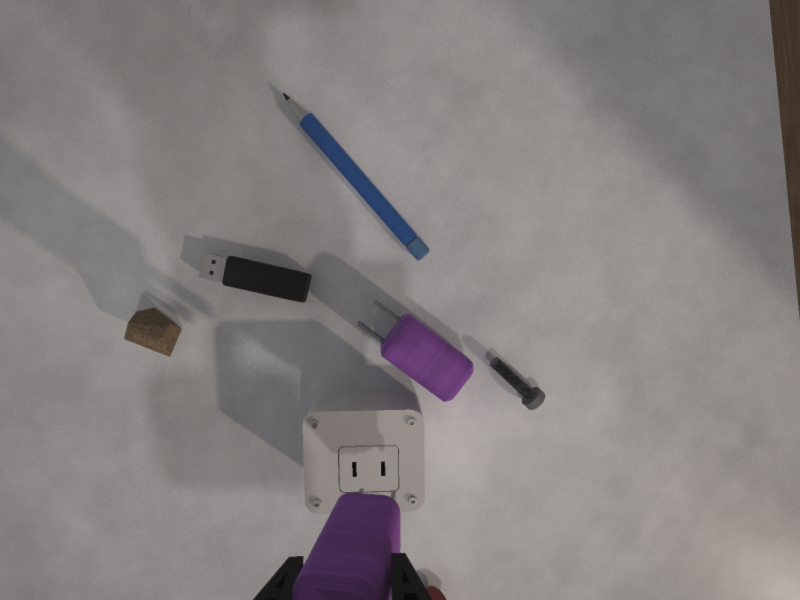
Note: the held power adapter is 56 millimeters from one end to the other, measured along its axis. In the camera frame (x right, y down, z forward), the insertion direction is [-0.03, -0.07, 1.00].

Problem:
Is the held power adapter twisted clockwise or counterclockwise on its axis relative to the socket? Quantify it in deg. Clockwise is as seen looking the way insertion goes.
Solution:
0°

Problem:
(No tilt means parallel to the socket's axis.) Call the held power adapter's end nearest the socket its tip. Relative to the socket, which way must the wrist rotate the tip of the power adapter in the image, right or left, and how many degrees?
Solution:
Left, 10 degrees

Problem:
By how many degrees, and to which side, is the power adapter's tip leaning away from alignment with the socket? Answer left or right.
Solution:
10 degrees, right

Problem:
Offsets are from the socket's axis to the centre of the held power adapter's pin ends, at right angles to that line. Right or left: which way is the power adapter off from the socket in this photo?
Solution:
It's off to the right.

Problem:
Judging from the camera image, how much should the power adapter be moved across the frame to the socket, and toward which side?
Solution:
4.7 mm toward the left

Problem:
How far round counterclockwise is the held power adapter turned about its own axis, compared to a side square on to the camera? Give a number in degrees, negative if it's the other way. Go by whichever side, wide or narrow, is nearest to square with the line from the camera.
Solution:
19
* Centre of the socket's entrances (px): (368, 469)
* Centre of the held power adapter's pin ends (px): (378, 497)
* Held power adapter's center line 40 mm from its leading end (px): (350, 577)
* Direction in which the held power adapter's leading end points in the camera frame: [0.14, -0.07, 0.99]
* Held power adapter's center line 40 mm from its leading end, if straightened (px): (374, 579)
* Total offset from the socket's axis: 4.7 mm
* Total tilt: 10°
